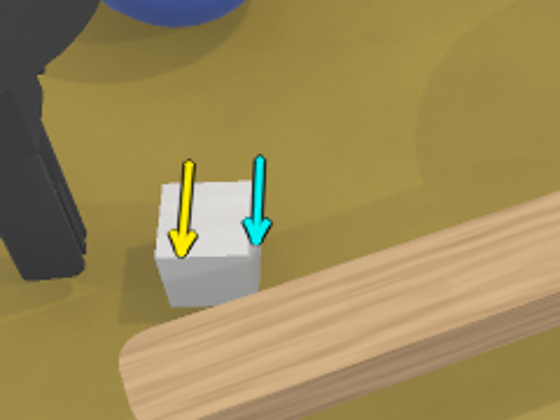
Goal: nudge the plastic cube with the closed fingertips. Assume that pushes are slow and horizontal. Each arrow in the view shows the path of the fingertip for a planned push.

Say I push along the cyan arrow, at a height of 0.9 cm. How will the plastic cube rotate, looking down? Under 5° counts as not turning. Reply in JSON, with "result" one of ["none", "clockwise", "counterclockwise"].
{"result": "clockwise"}
